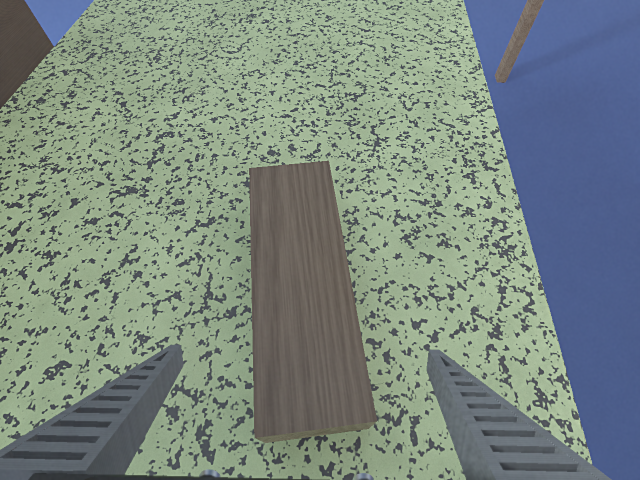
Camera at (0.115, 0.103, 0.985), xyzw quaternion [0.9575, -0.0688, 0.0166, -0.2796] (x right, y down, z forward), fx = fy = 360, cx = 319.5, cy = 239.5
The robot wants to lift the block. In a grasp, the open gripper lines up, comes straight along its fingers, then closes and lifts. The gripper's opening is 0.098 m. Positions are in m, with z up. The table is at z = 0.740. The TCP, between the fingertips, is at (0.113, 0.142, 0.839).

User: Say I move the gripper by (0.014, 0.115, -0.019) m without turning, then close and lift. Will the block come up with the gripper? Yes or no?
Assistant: No

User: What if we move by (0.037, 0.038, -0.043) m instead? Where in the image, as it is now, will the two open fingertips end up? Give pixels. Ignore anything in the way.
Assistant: (278, 299) and (452, 302)

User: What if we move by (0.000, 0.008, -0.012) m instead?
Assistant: (192, 343) and (415, 347)

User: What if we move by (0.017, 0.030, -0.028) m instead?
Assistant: (238, 306) and (429, 309)

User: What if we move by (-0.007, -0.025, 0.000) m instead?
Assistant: (158, 426) and (428, 432)

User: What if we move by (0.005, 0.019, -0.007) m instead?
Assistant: (201, 315) and (422, 318)

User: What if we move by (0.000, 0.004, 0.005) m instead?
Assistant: (178, 341) and (427, 346)
